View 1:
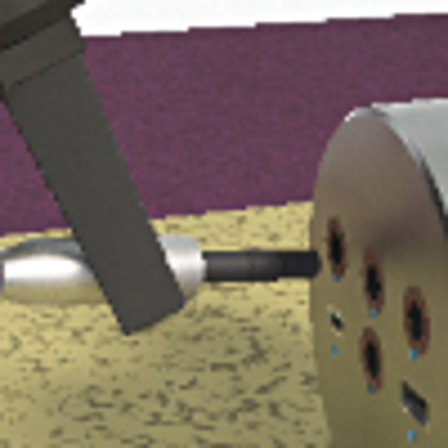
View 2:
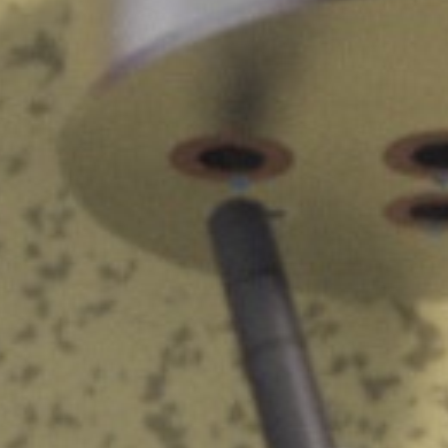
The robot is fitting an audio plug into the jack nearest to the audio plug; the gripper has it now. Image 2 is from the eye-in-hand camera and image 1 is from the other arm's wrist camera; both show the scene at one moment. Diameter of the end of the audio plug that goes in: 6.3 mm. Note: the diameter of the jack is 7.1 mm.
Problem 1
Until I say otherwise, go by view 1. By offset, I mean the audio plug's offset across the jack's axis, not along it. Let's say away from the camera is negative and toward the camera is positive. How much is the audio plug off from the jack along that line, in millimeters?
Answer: -0.9 mm

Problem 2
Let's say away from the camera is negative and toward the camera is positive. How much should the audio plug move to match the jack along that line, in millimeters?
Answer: +0.9 mm

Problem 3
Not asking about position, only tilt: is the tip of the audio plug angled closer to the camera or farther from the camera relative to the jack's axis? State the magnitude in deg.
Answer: farther, 19 degrees

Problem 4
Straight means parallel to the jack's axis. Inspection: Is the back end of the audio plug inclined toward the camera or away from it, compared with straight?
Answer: The back end is inclined 19° toward the camera.

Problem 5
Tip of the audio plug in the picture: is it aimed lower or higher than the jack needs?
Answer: lower

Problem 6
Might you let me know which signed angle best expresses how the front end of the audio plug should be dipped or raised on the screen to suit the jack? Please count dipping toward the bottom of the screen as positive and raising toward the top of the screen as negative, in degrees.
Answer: -4°
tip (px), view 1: (315, 263)
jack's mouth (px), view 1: (336, 247)
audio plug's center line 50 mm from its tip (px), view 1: (93, 271)
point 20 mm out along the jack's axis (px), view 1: (239, 259)
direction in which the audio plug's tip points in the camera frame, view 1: [0.90, -0.07, 0.43]
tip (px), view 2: (234, 210)
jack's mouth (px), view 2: (231, 159)
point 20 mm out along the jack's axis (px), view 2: (225, 353)
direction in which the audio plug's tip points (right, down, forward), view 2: [-0.27, -0.91, 0.31]
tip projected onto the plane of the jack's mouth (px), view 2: (235, 169)
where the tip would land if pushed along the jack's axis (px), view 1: (336, 261)

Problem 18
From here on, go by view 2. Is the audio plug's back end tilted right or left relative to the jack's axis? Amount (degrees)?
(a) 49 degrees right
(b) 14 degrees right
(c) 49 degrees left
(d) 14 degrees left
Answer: b

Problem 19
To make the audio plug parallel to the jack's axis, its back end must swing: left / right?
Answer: left

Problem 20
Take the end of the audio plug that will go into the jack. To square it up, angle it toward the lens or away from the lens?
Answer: Toward the lens
